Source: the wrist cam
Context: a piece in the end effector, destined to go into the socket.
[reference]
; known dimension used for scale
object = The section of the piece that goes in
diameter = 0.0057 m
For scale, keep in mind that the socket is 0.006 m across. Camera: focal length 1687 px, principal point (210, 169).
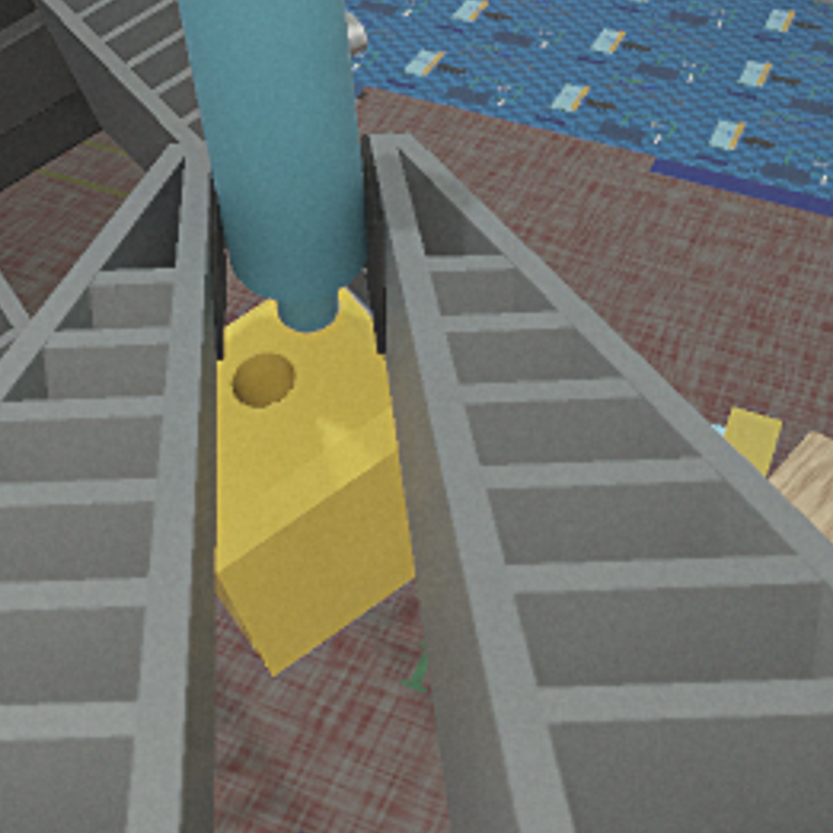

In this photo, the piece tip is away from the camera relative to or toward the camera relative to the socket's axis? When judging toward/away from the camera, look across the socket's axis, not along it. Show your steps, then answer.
Tip at (308, 309), socket at (262, 378)
Gap along the axis ≈ 5.3 mm
Pushed straight in, it lands at (320, 342)
Its miss has a component of 12.1 px away from the camera
Scale that way ≈ 8.79 px/mm
Offset = 12.1 / 8.79 = 1.4 mm
Final answer: away
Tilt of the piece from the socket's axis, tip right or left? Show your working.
Tip at (308, 309)
30 mm back along its center line: (271, 67)
If it were straight, that would be at (227, 87)
The difference has a component of 49.0 px right
At about 12.86 px/mm, that's 49.0 / 12.86 = 3.8 mm
Its rear end leans asin(3.8 / 30) = 7° that way, so its tip points left
Final answer: left
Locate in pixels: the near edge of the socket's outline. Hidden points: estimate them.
(271, 403)
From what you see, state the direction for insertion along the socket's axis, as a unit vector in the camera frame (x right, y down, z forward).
[0.25, 0.63, 0.73]
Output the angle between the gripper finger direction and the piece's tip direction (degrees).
69°
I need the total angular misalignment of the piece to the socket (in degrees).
7°
